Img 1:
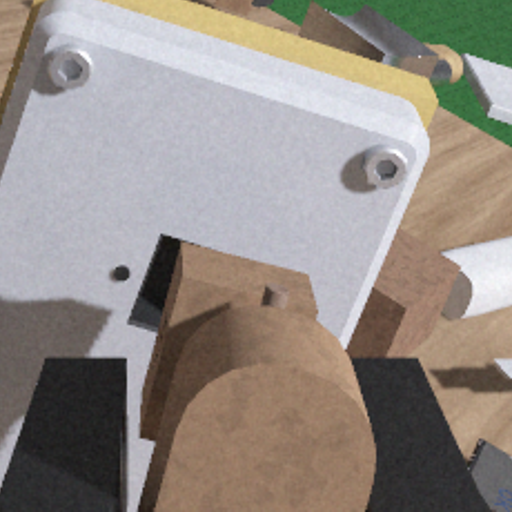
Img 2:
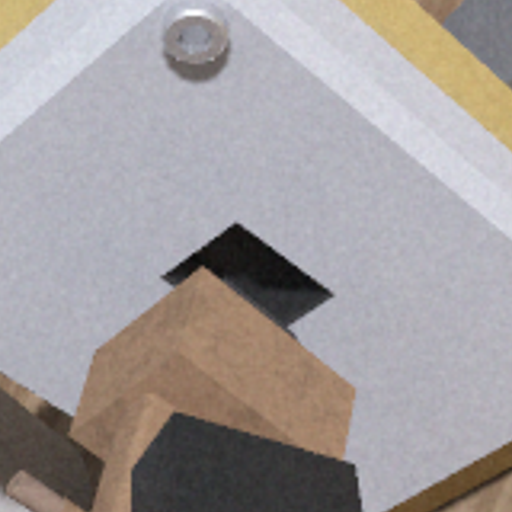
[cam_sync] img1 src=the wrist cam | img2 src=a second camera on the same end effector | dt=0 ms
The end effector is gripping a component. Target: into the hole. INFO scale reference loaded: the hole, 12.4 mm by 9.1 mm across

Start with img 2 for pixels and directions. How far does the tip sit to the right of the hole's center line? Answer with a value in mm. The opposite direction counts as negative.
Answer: -1.1

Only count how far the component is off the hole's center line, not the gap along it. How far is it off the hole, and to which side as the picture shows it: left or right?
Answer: 1.1 mm to the left

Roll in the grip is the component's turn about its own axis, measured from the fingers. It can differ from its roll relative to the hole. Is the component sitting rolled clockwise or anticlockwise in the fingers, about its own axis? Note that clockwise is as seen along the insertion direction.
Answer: clockwise

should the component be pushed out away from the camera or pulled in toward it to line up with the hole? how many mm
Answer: pushed out away from the camera, 5.8 mm

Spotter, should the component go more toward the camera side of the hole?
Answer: No

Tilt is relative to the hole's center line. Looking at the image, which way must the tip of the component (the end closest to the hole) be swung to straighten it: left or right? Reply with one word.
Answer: left

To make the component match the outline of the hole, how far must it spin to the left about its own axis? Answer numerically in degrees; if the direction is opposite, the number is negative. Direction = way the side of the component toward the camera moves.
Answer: -4

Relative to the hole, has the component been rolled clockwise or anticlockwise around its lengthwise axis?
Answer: anticlockwise

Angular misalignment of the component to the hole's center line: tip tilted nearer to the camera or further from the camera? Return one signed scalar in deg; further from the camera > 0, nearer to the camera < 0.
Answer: 5
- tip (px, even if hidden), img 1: (222, 310)
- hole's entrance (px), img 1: (181, 290)
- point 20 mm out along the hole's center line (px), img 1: (183, 393)
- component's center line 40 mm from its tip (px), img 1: (239, 498)
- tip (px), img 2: (236, 321)
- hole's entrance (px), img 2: (248, 286)
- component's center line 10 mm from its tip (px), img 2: (217, 400)
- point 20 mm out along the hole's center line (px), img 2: (249, 452)
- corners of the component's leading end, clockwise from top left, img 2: (180, 310), (224, 277), (293, 331), (248, 363)
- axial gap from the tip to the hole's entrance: 9.8 mm
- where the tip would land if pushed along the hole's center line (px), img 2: (236, 241)
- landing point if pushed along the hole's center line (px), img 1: (219, 264)

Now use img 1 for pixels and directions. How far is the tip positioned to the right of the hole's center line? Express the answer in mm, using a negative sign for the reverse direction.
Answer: 4.8
